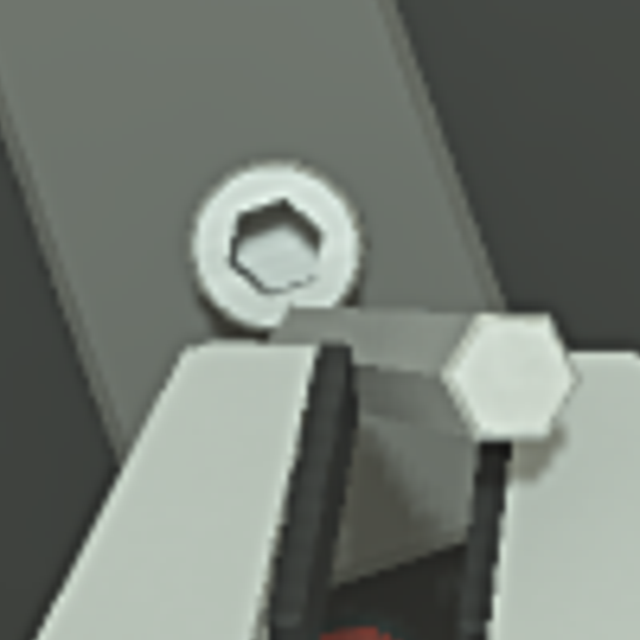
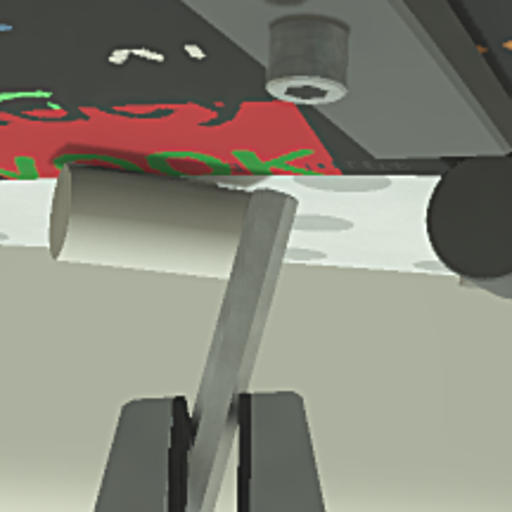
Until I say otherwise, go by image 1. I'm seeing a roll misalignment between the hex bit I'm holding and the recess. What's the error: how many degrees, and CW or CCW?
22° CW
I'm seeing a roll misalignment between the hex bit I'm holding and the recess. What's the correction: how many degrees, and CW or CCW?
22° CCW
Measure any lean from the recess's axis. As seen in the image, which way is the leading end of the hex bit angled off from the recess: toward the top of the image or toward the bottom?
bottom
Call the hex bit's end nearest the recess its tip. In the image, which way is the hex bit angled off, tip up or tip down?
Tip down
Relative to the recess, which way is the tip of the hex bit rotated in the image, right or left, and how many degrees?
Left, 12 degrees
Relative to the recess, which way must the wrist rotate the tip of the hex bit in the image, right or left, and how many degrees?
Right, 12 degrees
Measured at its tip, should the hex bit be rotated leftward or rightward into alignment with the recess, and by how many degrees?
Rightward, 12°
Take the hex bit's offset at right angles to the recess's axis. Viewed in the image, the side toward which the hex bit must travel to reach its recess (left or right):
Left
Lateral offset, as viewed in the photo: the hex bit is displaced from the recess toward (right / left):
Right
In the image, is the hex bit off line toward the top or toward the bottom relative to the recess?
Toward the bottom
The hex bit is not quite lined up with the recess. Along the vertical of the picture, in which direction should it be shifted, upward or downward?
Upward
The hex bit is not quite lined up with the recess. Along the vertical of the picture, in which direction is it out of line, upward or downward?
Downward
